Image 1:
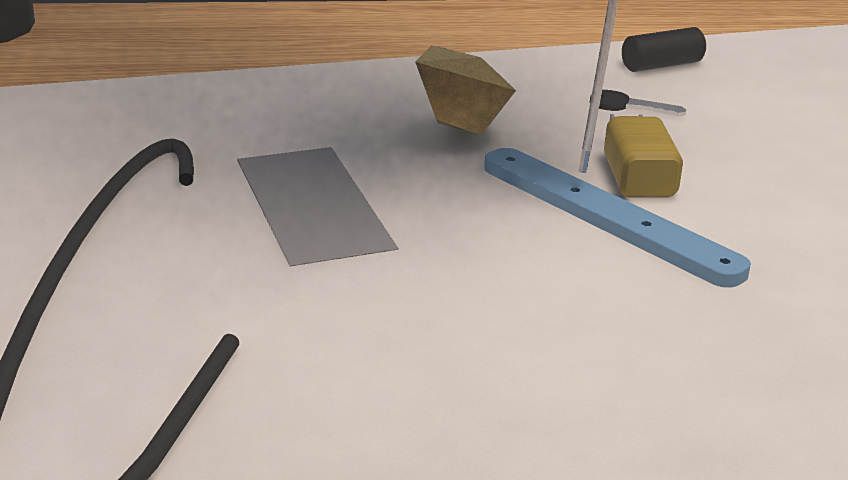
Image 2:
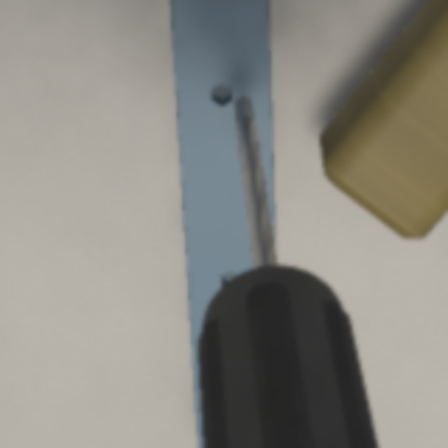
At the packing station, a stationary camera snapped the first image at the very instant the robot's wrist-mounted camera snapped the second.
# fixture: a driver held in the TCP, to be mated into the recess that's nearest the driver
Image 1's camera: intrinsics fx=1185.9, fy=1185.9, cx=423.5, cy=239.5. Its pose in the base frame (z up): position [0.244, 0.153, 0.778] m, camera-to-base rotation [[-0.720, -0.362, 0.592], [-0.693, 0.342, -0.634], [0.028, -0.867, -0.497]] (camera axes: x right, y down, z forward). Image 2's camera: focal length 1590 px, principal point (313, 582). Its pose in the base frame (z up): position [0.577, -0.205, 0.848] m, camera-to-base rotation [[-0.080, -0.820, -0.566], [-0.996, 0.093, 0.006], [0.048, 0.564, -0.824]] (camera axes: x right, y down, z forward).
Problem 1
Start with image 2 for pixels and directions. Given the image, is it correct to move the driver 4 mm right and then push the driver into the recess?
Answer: No. That move goes the wrong way. Tilt the driver's rear end 2 degrees left and 3 degrees towards the camera, pivoting on its leading end. Move the driver 4 mm left. Then slide it straight in.
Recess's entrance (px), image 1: (575, 189)
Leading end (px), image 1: (582, 171)
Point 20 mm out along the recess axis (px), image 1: (579, 144)
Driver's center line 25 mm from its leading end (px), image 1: (592, 114)
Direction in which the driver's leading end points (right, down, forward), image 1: [-0.09, 0.86, 0.51]
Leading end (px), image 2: (243, 105)
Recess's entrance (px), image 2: (222, 94)
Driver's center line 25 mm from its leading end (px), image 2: (251, 161)
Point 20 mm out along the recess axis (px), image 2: (222, 131)
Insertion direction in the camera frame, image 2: [-0.05, -0.56, 0.82]
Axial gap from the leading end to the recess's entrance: 7 mm
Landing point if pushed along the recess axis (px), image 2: (242, 93)
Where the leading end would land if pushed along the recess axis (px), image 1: (581, 186)

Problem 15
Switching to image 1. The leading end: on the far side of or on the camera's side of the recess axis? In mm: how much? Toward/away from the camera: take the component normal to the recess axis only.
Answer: 3 mm to the far side

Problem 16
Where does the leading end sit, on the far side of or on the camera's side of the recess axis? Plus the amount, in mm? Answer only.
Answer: 3 mm to the far side

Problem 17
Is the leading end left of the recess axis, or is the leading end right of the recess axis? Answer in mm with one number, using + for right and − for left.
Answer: 2

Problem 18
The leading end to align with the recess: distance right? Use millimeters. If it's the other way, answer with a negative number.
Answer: -2
